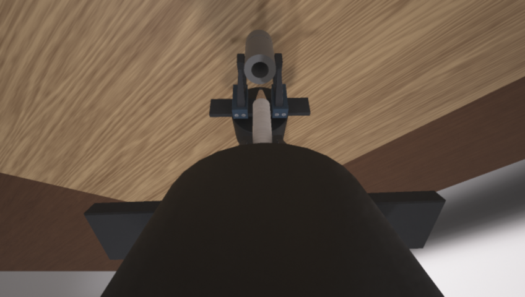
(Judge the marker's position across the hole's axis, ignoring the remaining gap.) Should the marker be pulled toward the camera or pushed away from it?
pulled
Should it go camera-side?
Yes.
